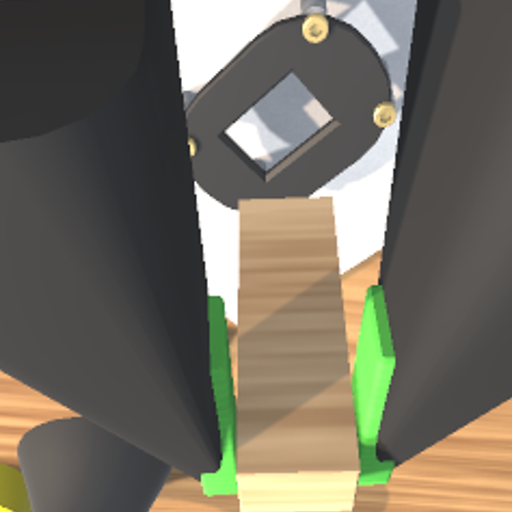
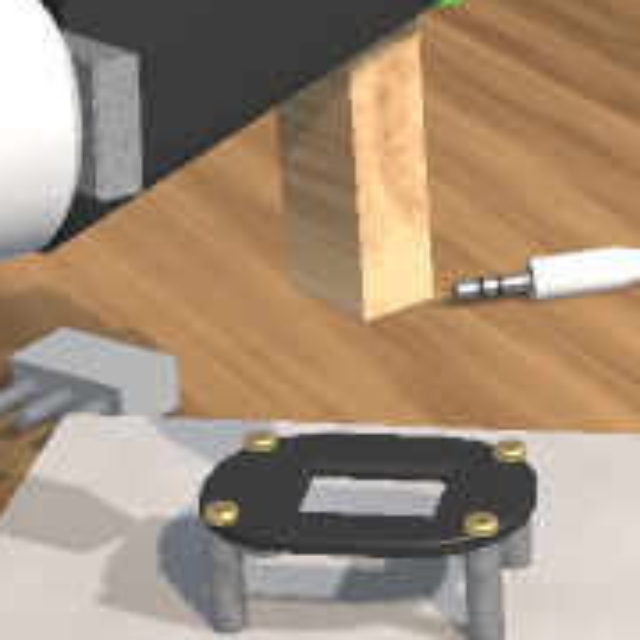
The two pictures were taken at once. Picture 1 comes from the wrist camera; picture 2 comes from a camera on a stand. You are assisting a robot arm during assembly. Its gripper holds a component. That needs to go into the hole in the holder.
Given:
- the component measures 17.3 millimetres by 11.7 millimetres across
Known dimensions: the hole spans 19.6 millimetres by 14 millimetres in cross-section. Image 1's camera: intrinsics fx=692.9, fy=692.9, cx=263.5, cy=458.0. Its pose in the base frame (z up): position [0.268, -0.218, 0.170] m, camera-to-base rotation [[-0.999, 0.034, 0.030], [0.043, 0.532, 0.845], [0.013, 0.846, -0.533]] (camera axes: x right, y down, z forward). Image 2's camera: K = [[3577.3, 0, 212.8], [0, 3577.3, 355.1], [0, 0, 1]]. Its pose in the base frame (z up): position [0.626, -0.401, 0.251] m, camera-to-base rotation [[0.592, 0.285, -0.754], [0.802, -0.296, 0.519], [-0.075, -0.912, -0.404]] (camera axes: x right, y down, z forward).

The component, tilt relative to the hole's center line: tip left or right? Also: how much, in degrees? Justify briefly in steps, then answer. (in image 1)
Tip at [285, 222]
50 mm back along its center line: [295, 438]
If it were straight, that would be at [295, 438]
The difference has a component of 0.0 px right
At about 6.5 px/mm, that's 0.0 / 6.5 = 0.0 mm
Its back end leans asin(0.0 / 50) = 0° that way
=> 0°

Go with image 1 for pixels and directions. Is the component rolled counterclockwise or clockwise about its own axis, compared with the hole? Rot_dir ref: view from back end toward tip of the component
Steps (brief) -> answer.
Across its tip, its midline runs from [240, 224] to [330, 221]
Matched to the hole, that would run from [252, 247] to [321, 196]
So it's rolled about 41° clockwise
=> clockwise

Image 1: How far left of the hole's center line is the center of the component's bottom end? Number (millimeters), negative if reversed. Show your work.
Tip at [285, 222], hole at [278, 129]
Gap along the axis ≈ 29.1 mm
Pushed straight in, it lands at [281, 133]
Its miss has a component of 3.2 px right
Scale that way ≈ 4.67 px/mm
Offset = 3.2 / 4.67 = 0.7 mm
=> -0.7

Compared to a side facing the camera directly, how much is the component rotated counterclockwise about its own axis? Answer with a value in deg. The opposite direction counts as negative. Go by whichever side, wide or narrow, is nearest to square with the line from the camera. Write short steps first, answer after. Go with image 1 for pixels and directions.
Across its tip, its midline runs from [240, 224] to [330, 221]
Square to the camera, that would run from [240, 225] to [330, 220]
So it's rolled about 2° clockwise
=> -2

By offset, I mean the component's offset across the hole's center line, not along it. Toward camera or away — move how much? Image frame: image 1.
0.8 mm toward the camera.

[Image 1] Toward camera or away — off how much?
0.8 mm away from the camera.

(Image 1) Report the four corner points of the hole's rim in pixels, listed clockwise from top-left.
[222, 136], [292, 74], [334, 123], [266, 177]

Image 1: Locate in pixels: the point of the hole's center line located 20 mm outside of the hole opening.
[280, 189]

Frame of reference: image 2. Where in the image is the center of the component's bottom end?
[360, 293]

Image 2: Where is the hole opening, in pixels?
[371, 488]

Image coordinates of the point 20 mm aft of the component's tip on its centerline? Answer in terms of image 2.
[351, 157]

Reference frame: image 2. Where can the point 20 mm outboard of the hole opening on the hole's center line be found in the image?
[362, 357]

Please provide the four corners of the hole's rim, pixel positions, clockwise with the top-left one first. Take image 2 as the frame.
[313, 463], [449, 468], [430, 513], [291, 507]

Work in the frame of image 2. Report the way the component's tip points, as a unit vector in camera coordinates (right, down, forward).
[0.08, 0.91, 0.40]

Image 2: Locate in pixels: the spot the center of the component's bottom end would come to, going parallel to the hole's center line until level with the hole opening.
[372, 484]

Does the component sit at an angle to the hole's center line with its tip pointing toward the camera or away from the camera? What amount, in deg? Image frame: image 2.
0°

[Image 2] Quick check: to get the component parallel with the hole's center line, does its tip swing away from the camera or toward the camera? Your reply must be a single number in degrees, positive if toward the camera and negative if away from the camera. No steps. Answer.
0

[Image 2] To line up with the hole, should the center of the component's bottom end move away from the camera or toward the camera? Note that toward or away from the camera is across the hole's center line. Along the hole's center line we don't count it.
toward
